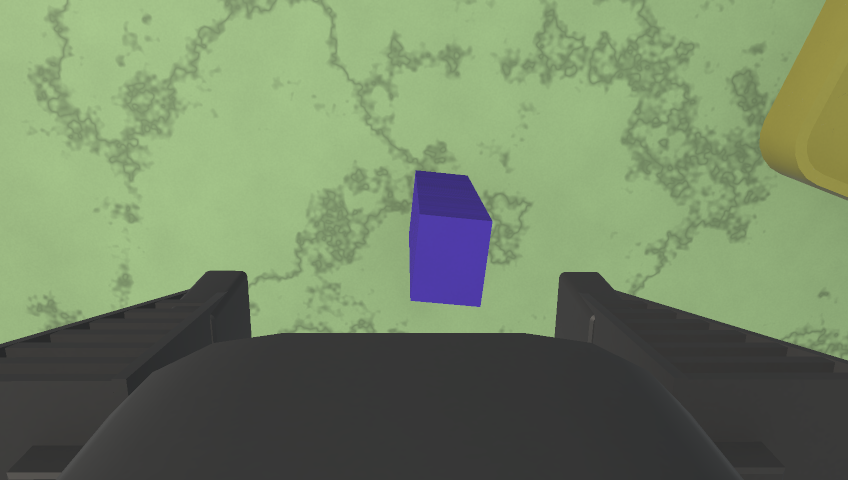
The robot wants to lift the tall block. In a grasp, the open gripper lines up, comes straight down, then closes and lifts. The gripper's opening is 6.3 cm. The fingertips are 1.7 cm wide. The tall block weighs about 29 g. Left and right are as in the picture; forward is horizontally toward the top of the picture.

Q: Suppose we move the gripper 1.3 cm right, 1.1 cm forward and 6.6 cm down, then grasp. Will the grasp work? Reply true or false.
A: true
